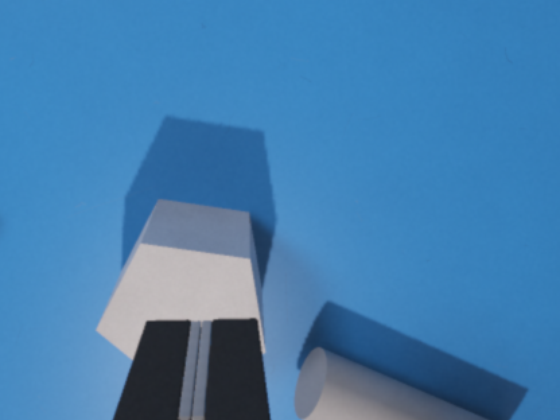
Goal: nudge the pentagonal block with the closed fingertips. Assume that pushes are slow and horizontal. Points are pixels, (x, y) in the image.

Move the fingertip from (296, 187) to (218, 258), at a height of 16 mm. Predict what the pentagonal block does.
It slides along with almost no turn.
